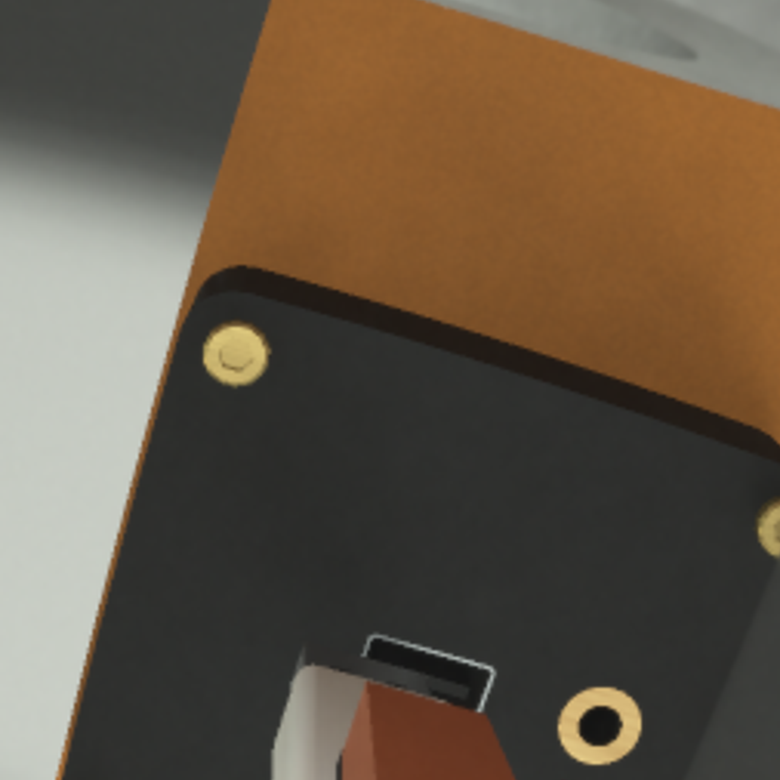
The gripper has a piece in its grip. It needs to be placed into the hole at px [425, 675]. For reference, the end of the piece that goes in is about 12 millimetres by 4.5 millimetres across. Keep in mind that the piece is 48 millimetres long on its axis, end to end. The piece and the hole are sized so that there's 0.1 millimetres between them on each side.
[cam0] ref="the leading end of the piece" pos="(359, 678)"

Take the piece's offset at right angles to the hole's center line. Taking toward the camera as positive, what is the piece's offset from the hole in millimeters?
3 mm
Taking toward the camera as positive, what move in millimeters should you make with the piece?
-3 mm
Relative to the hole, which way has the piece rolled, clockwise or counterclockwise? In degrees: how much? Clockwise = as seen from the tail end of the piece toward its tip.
0 deg
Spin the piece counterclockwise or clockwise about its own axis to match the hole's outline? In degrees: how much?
0 deg
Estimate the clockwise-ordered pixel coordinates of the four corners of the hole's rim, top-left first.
(372, 636), (492, 670), (476, 713), (357, 680)
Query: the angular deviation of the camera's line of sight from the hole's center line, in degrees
22 deg
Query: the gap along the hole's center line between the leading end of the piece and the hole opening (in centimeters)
0.6 cm
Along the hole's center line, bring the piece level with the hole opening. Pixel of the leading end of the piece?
(357, 656)
